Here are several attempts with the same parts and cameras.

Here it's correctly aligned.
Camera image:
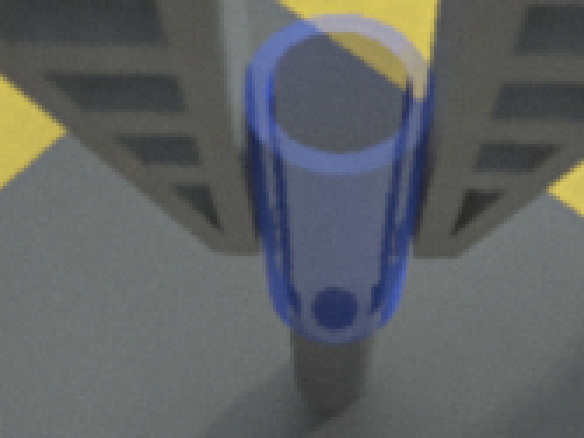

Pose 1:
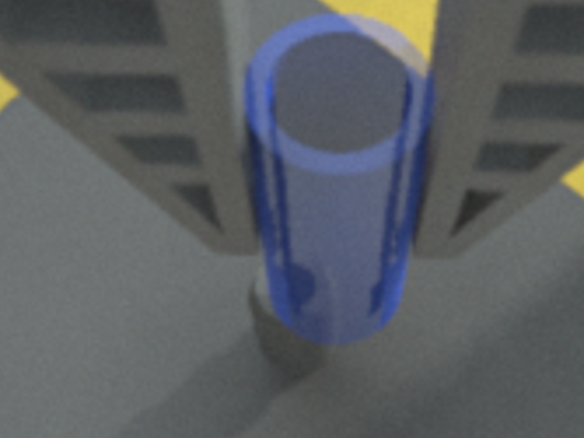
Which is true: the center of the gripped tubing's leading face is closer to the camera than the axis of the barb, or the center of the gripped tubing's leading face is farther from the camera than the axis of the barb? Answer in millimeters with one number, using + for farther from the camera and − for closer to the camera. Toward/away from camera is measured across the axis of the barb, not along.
-1.9
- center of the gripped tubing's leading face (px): [335, 282]
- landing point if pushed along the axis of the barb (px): [334, 296]
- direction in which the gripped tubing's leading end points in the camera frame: [-0.01, 0.44, 0.90]

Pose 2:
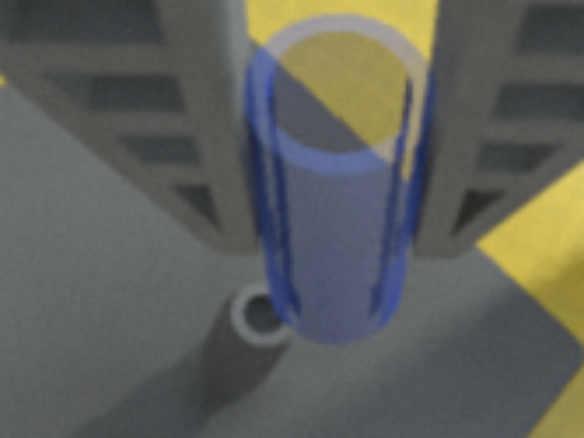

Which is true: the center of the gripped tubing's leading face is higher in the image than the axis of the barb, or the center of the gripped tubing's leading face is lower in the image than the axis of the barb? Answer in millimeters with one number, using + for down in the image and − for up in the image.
3.0
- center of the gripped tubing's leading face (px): [335, 282]
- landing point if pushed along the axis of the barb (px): [295, 335]
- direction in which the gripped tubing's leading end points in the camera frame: [-0.01, 0.44, 0.90]

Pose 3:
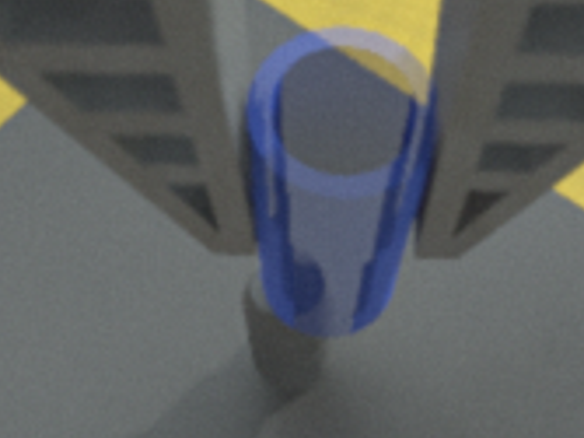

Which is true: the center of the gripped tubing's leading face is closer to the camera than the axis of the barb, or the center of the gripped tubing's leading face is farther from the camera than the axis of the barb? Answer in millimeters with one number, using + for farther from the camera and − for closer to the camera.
-0.3
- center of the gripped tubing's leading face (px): [328, 273]
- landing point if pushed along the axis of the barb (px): [328, 283]
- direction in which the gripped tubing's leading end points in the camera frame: [-0.04, 0.37, 0.93]

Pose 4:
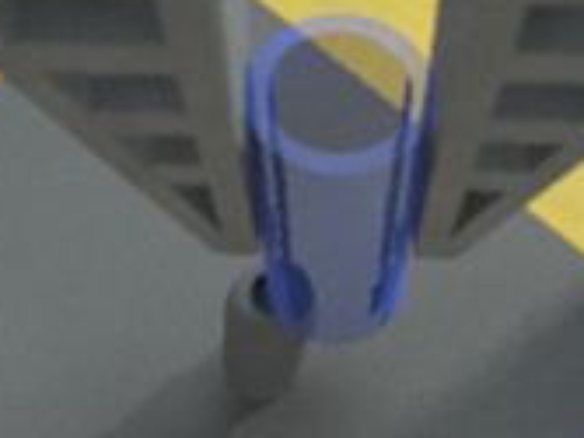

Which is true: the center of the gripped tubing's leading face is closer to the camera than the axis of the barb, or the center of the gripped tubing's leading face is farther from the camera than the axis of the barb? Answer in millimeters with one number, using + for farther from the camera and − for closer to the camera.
2.8
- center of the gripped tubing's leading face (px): [335, 282]
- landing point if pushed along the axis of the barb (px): [334, 285]
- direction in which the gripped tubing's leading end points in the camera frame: [-0.01, 0.44, 0.90]

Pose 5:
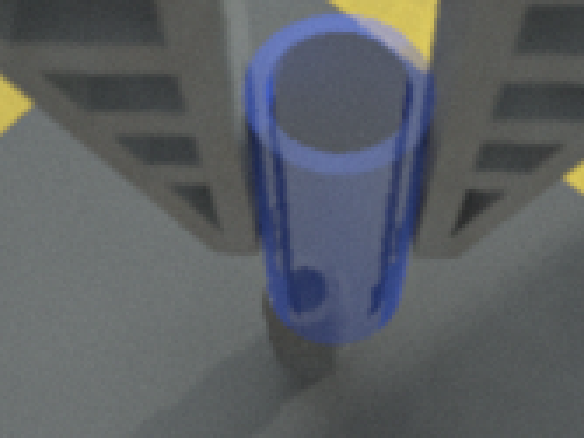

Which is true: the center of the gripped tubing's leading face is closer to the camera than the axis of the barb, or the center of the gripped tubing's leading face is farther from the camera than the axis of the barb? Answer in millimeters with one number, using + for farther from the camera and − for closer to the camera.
-2.2
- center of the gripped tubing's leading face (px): [335, 282]
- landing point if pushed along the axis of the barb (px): [336, 301]
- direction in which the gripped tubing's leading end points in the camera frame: [-0.01, 0.44, 0.90]

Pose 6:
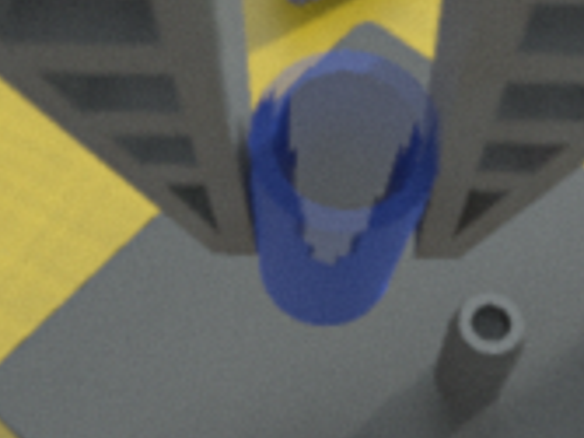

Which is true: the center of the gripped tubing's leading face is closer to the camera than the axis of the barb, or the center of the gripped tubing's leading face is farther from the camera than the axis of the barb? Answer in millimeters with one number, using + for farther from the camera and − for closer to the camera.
-8.1
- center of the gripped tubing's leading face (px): [325, 261]
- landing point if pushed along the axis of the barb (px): [325, 336]
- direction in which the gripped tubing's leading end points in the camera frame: [-0.06, 0.27, 0.96]

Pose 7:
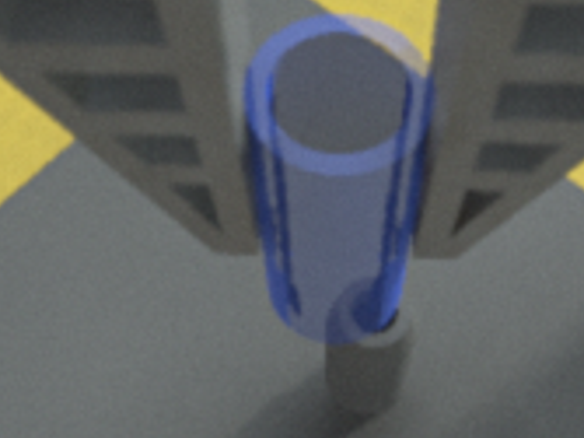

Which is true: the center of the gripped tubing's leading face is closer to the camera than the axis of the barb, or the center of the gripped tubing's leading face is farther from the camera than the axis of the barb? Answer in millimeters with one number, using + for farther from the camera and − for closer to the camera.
1.9
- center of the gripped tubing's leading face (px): [335, 281]
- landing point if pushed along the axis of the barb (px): [334, 295]
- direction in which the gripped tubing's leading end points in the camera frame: [-0.01, 0.44, 0.90]
